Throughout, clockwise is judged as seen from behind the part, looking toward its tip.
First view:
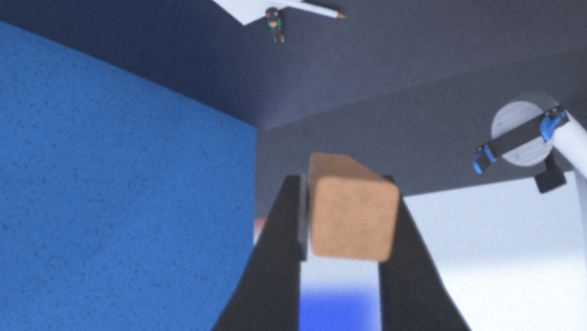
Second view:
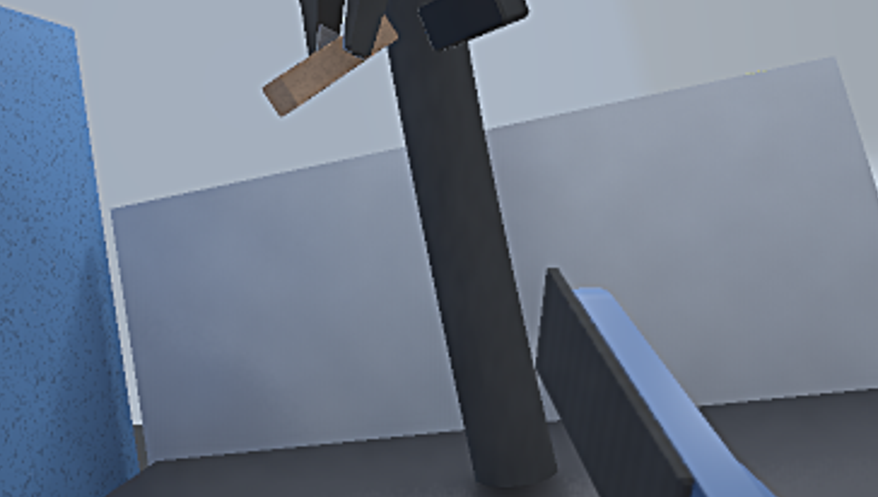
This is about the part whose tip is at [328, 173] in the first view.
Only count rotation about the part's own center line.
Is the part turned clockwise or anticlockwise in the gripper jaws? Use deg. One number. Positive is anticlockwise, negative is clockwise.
-7
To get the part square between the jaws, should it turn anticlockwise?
yes
